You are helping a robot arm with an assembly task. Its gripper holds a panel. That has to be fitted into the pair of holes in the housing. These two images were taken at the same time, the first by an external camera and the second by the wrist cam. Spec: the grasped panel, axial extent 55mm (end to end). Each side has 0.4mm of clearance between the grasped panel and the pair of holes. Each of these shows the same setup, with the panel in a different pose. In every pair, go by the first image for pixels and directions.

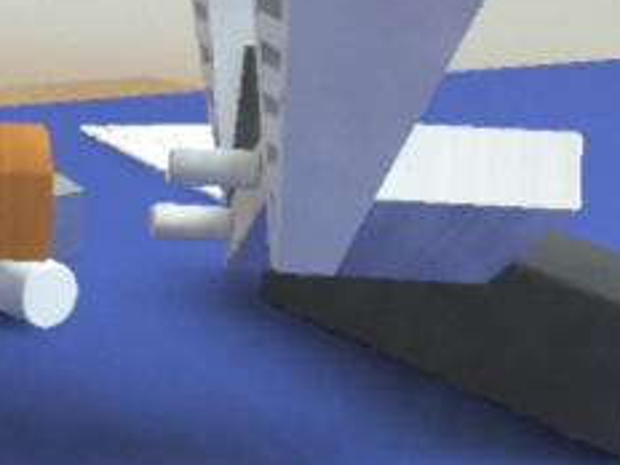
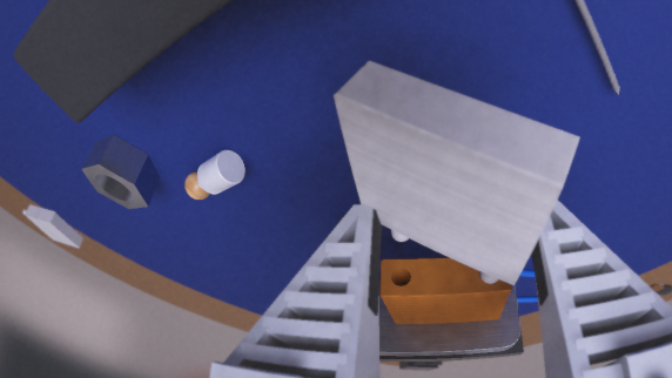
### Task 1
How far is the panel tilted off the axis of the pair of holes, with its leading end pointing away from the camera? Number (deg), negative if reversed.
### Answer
+2
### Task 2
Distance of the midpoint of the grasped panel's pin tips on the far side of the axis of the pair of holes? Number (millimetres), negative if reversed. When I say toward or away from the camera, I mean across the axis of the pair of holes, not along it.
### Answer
0

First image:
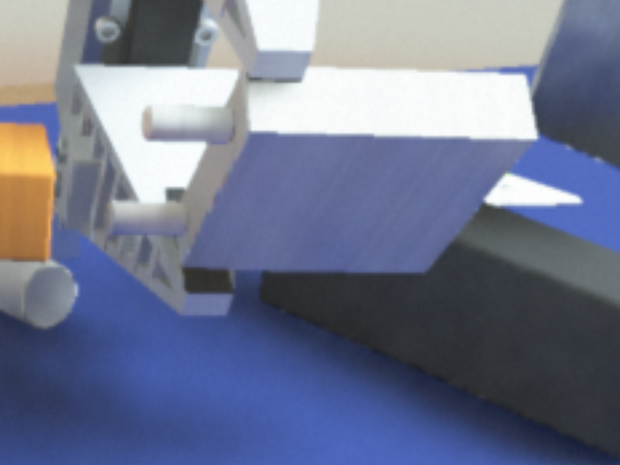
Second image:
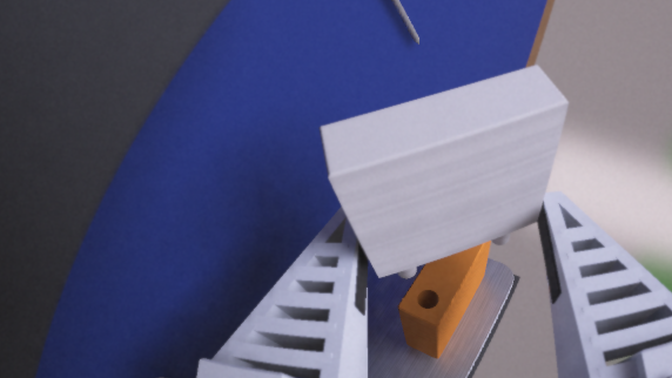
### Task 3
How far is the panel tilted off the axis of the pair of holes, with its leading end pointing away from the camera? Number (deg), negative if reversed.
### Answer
-7
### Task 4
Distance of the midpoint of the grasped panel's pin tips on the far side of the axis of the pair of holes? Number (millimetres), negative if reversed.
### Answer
+2

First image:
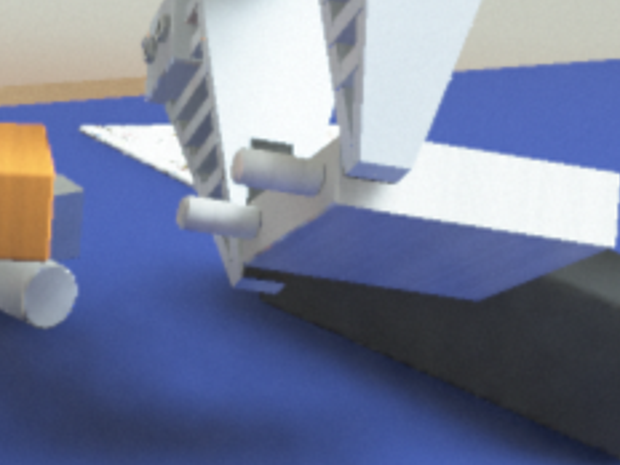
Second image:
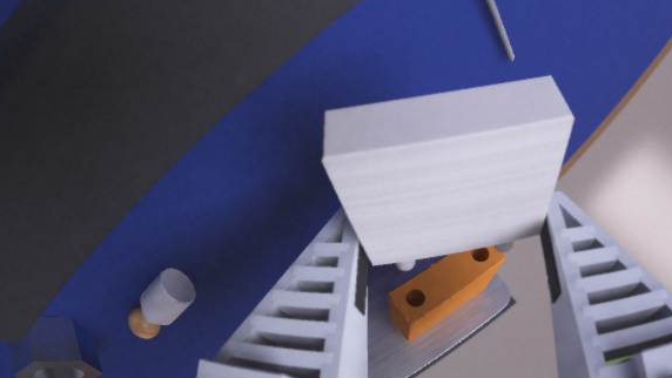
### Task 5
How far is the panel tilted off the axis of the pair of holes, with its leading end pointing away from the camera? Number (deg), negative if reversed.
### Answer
-7
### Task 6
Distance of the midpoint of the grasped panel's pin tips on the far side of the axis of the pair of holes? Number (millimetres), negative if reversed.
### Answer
+2

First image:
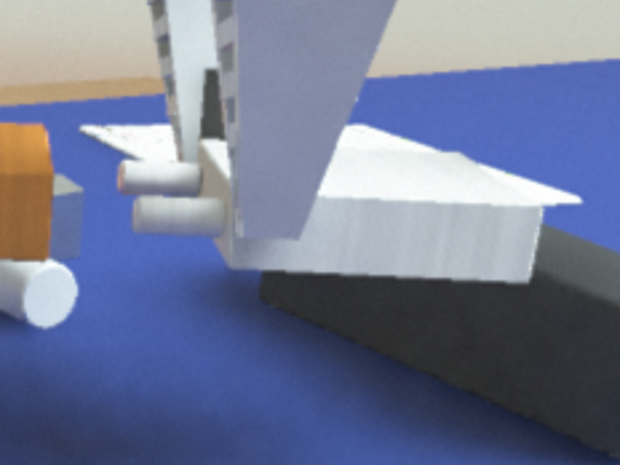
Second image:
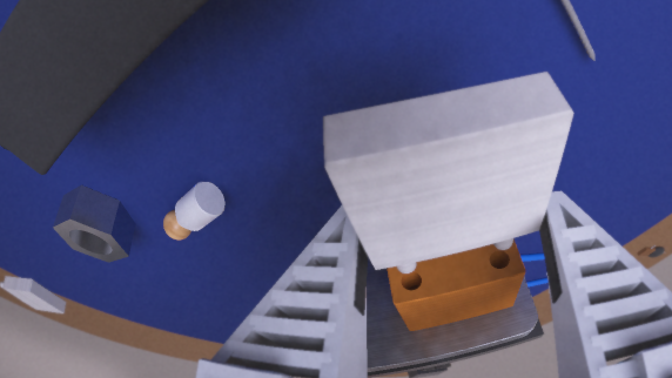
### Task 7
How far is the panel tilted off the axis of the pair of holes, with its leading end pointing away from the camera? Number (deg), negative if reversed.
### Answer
0
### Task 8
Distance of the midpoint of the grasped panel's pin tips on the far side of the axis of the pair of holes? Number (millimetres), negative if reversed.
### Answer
0

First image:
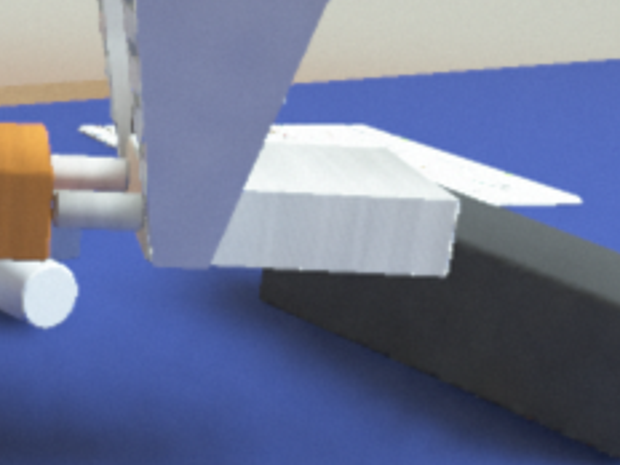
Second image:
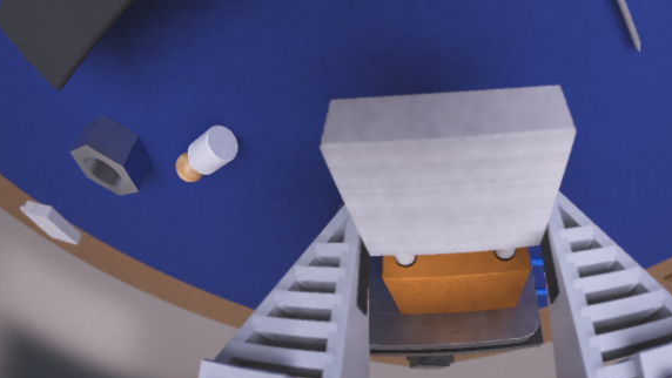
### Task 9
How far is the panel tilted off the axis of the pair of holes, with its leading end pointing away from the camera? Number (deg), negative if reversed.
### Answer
0
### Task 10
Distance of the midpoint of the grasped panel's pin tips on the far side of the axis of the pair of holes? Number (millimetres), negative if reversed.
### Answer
0

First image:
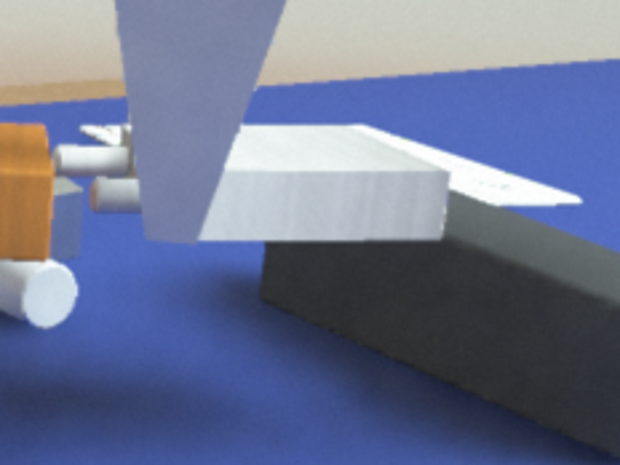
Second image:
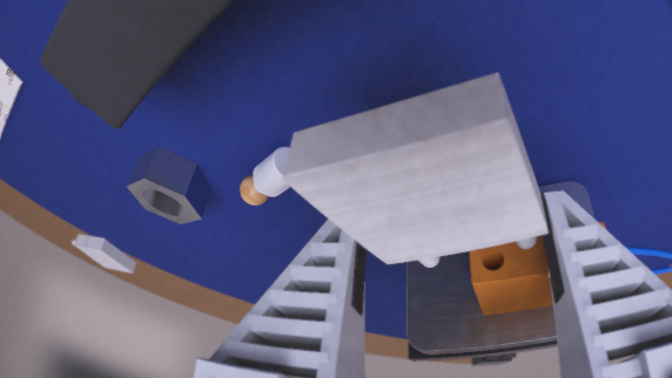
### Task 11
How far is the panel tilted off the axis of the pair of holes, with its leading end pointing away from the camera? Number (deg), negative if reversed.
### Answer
-10
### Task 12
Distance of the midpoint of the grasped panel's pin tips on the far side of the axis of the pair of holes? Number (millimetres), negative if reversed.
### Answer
+17
